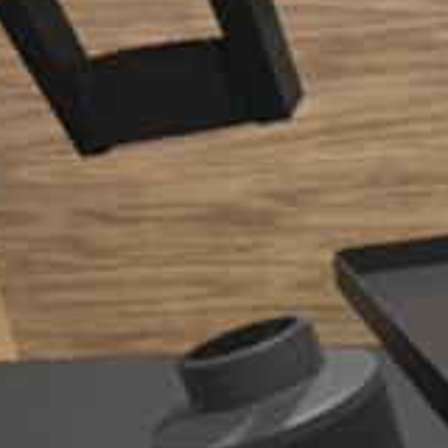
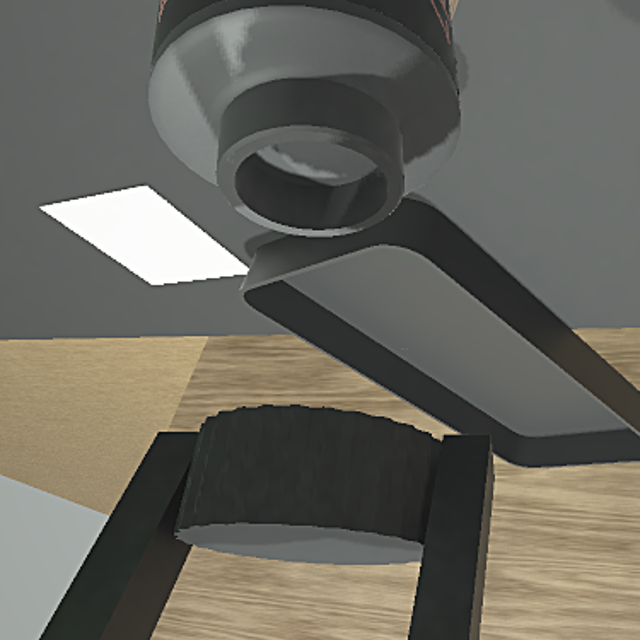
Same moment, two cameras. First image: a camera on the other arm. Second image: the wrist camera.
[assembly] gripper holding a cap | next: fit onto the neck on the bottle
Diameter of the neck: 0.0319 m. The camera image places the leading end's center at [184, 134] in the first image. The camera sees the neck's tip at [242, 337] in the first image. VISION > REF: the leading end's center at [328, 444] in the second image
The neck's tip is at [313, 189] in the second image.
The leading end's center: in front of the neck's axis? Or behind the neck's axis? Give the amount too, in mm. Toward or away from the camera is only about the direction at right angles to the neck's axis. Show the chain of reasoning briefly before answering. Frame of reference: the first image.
The first image: leading end at [184, 134], neck at [242, 337]
The second image: leading end at [328, 444], neck at [313, 189]
Let g be the gap along the axis, d the offset away from the first image's camera, and s the offset to the right in the first image
s ≈ 3.4 mm
In the first image it looks 45.3 mm out along the axis: 0.98 g + 0.18 d = 45.3
In the second image it looks 2.4 mm across the axis (right is positive): 0.75 d - 0.66 s = 2.4
Solving: g = 45.1 mm, d = 6.2 mm
=> Behind, 6.2 mm
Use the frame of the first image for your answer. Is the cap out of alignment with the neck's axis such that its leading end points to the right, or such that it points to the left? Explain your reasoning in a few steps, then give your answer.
Leading end at [184, 134]
10 mm back along its center line: [172, 85]
If it were straight, that would be at [166, 87]
The difference has a component of 6.5 px to the right
At about 4.76 px/mm, that's 6.5 / 4.76 = 1.4 mm
Its rear end leans asin(1.4 / 10) = 8° that way, so its leading end points to the left
=> Left
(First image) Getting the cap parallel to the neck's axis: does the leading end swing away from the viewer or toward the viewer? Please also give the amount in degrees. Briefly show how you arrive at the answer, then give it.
If it were straight, the cap would be seen about 96° from end-on
It's seen about 91° from end-on
Its rear end leans 96 - 91 = 5° toward the viewer, so its leading end points away from the viewer
=> Toward, 5°
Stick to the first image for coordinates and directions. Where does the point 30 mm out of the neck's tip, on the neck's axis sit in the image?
[193, 207]
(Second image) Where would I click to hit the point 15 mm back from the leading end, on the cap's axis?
[312, 541]
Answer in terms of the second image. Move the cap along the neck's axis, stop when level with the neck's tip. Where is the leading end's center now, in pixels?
[327, 211]
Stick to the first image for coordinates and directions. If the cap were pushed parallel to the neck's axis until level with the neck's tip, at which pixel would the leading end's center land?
[255, 328]
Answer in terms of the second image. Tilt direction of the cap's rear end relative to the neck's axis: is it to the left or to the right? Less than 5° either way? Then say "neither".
Left
